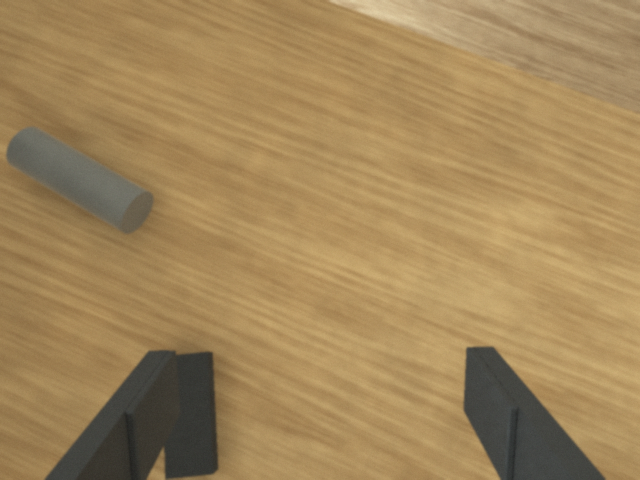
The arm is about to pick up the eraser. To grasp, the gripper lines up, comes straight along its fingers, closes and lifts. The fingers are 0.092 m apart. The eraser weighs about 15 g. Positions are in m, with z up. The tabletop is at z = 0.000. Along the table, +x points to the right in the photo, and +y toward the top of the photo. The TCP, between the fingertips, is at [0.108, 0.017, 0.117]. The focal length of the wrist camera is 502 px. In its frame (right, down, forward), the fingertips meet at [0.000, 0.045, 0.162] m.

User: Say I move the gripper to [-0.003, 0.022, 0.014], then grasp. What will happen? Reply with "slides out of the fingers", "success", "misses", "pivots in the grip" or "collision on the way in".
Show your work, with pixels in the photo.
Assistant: Open fingertips: [20, 366] and [196, 364]
Their height above the table: 0.014 m
Way in: a finger hits the eraser at [201, 386].
Answer: collision on the way in

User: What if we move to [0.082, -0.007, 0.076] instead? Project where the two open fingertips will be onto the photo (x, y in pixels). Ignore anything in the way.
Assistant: [137, 444] and [373, 442]

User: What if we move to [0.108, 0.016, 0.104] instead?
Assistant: [188, 384] and [454, 382]
